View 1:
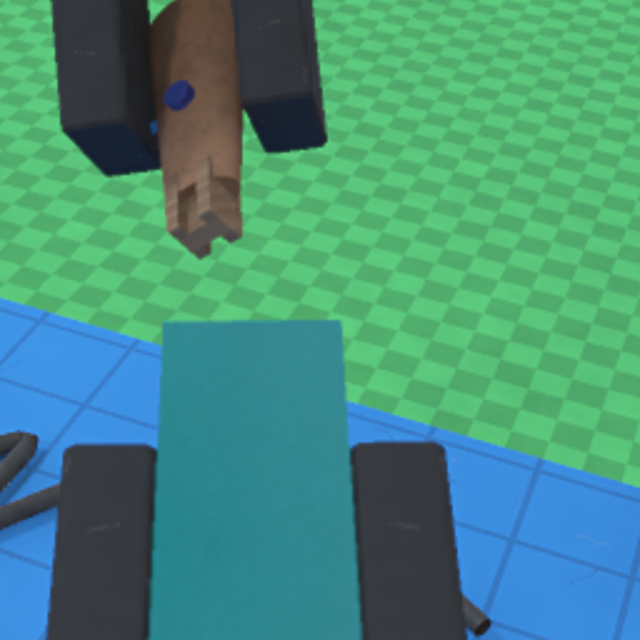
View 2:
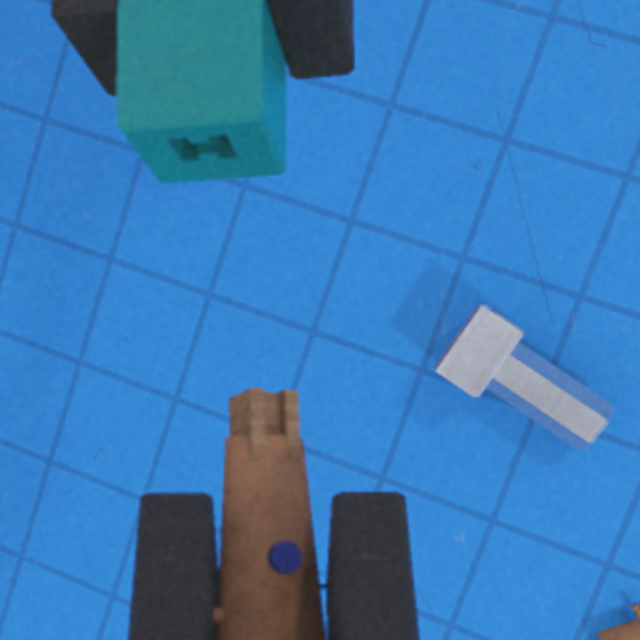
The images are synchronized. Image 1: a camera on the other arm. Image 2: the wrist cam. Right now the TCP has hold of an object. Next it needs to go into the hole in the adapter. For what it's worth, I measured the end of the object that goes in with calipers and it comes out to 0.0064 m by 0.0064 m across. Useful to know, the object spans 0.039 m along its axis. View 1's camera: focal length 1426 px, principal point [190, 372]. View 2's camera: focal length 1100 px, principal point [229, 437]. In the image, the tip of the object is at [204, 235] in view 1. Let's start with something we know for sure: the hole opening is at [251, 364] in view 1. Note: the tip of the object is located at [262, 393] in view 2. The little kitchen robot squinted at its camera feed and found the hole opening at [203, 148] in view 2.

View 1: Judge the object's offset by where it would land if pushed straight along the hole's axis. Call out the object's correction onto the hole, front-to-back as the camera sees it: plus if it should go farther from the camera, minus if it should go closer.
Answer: -10.1 mm
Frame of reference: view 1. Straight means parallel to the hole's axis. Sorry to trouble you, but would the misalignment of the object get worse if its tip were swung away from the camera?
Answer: Yes
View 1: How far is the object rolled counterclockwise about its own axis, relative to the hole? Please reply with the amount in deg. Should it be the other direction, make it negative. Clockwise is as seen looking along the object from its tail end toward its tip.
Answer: -35
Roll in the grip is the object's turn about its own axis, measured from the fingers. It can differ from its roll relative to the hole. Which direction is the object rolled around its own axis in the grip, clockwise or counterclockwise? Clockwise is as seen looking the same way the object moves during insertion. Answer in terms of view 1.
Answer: clockwise
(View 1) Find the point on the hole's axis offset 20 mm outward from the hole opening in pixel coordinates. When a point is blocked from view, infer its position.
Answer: [249, 220]
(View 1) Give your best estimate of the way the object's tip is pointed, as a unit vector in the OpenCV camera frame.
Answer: [0.02, 0.79, -0.61]
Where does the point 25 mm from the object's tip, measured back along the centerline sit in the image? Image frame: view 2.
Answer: [270, 600]
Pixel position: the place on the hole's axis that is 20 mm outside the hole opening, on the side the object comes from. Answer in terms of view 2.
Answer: [202, 314]
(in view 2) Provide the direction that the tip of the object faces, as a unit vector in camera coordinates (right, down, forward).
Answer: [-0.03, -0.99, 0.17]
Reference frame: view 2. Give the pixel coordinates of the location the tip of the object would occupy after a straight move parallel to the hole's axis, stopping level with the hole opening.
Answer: [262, 175]
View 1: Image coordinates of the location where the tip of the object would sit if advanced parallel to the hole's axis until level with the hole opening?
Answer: [200, 426]
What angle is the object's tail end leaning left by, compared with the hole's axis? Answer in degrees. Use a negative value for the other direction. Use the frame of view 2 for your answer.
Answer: -2
